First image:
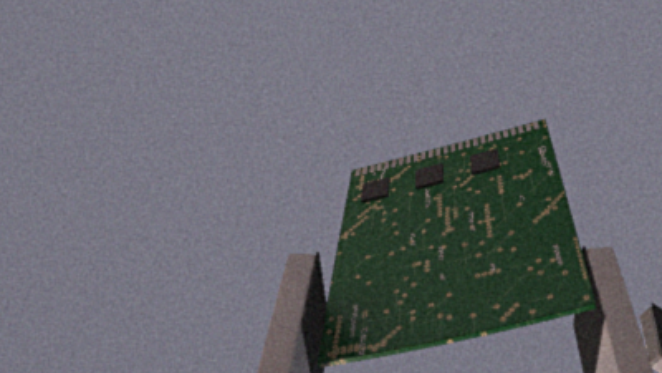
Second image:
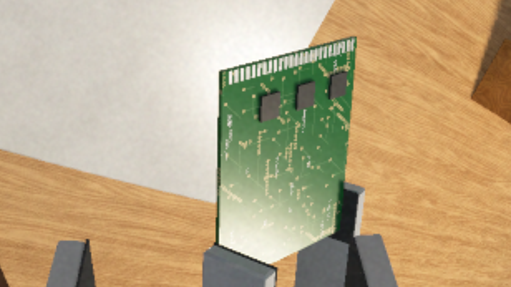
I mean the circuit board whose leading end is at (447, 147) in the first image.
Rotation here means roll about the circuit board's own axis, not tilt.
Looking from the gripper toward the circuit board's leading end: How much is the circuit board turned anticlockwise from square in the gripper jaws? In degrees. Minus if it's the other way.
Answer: 16
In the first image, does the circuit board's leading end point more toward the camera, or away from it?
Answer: Away
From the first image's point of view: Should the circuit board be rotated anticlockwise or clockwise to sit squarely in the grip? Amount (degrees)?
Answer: Clockwise, 16°
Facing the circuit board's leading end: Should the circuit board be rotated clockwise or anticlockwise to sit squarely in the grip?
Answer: Anticlockwise
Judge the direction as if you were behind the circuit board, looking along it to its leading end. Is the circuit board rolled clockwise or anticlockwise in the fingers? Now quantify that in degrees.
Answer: Anticlockwise, 16°
